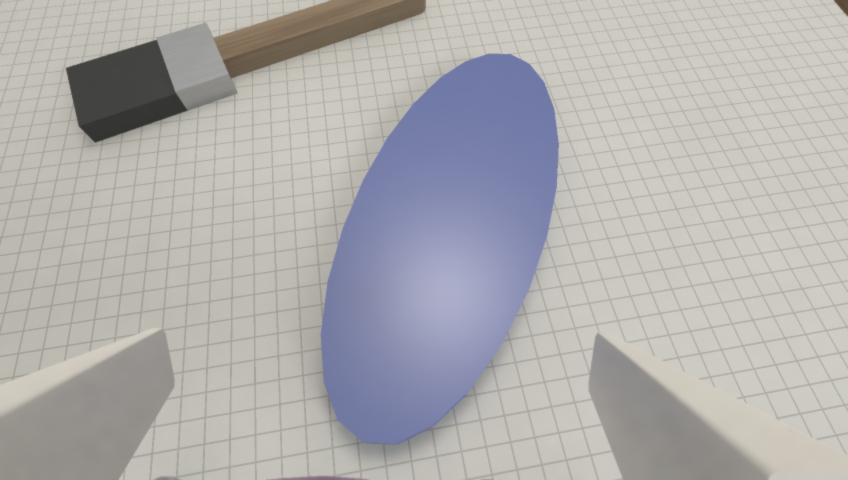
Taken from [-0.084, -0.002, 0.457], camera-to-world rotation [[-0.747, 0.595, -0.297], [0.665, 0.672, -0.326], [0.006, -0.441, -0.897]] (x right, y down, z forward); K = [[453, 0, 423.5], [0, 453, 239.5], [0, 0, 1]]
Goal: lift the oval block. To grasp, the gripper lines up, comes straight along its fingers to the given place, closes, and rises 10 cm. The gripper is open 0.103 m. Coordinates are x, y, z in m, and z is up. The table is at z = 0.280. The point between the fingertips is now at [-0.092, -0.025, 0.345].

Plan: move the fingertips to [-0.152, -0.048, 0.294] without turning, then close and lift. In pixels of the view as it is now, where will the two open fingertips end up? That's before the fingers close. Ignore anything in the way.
[343, 240] and [600, 242]

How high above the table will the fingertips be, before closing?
0.014 m

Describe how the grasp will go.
A finger hits the oval block on the way in.

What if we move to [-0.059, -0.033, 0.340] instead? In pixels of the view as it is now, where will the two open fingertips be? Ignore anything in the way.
[38, 430] and [470, 433]

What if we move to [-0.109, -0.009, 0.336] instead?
[275, 367] and [667, 370]

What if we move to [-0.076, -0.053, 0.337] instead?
[80, 325] and [463, 328]

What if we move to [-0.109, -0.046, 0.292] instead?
[254, 313] and [528, 315]

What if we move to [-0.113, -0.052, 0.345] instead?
[192, 234] and [563, 237]

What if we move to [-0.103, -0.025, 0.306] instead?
[259, 359] and [572, 362]

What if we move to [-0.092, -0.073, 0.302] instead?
[166, 282] and [449, 285]
